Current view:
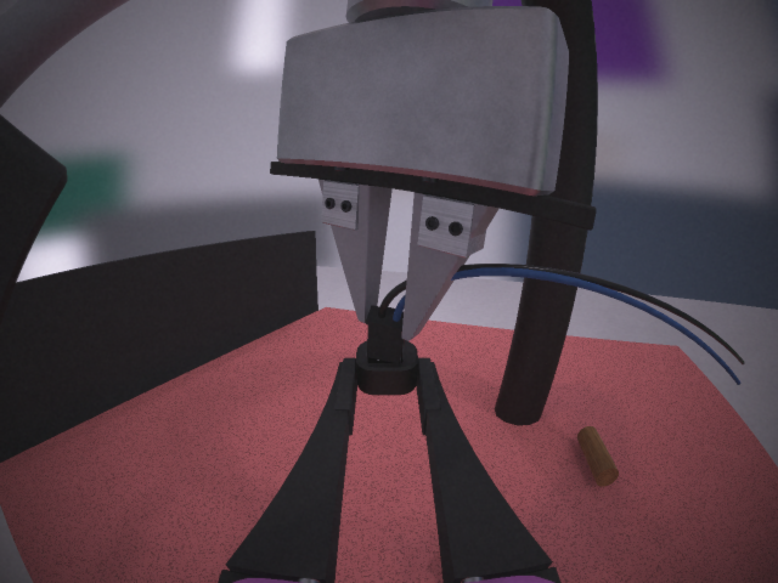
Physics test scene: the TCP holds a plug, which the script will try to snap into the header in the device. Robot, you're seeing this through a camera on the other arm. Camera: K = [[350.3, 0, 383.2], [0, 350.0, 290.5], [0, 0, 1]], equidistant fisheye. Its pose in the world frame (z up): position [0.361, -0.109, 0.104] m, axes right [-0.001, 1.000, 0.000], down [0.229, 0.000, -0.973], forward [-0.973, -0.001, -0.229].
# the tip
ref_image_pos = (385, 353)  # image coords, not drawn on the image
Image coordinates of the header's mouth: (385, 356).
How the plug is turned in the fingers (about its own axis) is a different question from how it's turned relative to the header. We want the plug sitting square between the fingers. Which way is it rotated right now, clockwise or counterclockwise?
Right now it's rotated counterclockwise, by 21°.
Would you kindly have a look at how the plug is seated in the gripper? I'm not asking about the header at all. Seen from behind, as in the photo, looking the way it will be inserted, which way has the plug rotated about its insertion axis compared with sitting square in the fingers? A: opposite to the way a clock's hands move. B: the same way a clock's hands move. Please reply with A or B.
A
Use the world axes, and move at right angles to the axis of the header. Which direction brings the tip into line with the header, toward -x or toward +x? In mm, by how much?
0.0 mm
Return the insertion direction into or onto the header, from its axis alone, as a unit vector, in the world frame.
[-0.25, 0.00, -0.97]
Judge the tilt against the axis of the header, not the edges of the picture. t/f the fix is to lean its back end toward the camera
false
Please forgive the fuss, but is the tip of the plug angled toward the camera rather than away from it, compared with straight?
No
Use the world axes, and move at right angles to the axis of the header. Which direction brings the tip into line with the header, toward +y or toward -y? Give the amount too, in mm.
0.0 mm
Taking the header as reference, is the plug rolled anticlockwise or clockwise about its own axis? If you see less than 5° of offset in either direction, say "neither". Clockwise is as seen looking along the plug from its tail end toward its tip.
Clockwise
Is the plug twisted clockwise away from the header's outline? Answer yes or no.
Yes
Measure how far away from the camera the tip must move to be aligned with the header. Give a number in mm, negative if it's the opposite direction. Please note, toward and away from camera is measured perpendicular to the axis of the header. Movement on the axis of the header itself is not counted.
0.0
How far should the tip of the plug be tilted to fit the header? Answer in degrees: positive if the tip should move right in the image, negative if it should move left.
+4°
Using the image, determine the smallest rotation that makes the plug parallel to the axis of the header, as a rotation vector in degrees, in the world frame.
[3, -16, -1]
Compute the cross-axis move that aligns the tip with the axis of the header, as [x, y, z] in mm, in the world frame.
[0.0, 0.0, 0.0]
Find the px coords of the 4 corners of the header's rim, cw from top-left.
(368, 350), (402, 350), (402, 363), (367, 363)
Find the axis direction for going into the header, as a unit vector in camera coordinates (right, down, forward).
[0.00, 0.88, 0.47]
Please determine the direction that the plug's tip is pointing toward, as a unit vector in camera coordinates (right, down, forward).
[-0.06, 0.72, 0.69]
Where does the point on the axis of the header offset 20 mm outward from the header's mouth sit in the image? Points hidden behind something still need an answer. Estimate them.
(385, 319)
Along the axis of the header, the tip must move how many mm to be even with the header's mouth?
1.9 mm
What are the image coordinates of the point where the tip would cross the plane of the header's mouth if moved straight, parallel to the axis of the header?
(385, 356)
